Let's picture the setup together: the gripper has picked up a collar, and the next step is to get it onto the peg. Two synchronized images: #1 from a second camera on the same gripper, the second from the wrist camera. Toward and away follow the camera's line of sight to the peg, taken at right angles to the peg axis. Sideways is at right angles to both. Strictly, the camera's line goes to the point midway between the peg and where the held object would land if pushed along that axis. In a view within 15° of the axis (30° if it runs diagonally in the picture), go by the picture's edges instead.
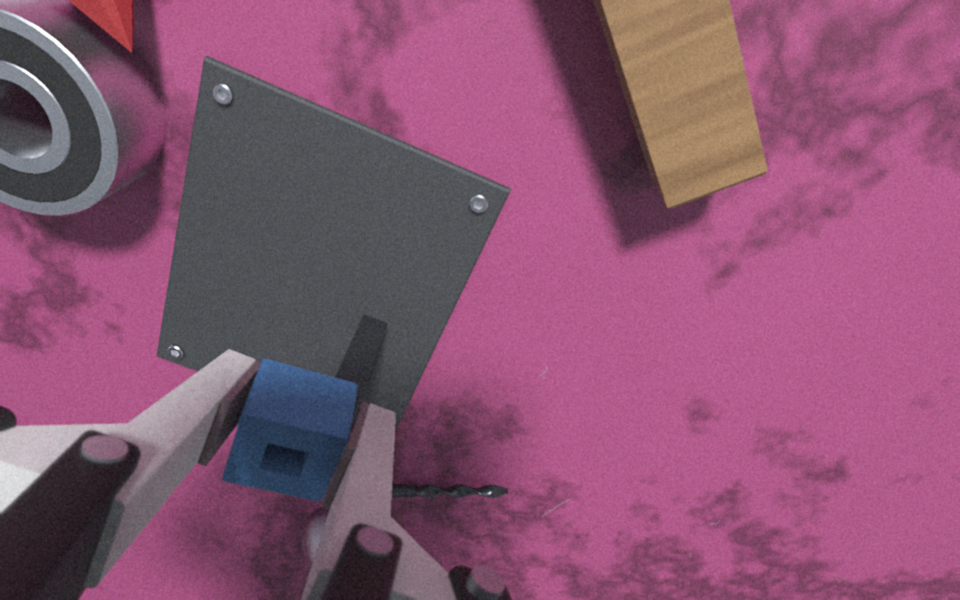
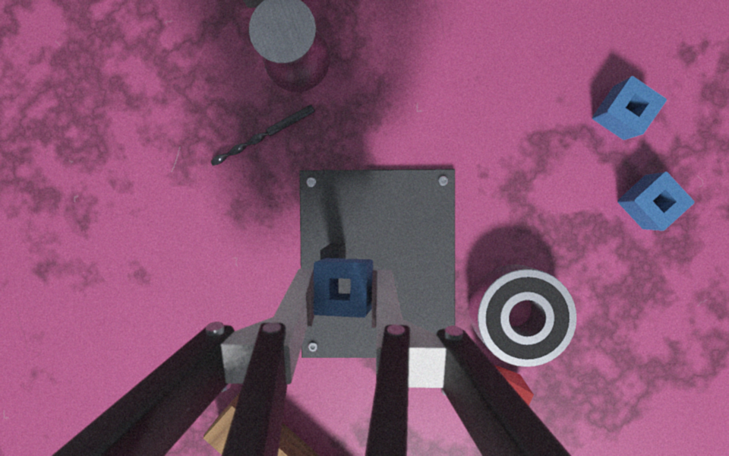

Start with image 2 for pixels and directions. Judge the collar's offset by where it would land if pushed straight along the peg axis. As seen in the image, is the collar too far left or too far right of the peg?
Too far right

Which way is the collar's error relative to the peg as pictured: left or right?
Right

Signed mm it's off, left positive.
-7.2 mm

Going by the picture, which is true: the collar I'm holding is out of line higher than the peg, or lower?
lower

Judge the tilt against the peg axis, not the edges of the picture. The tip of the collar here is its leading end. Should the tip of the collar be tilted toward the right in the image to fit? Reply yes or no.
no

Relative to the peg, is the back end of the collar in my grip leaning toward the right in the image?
No

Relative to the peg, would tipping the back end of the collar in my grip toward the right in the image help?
Yes
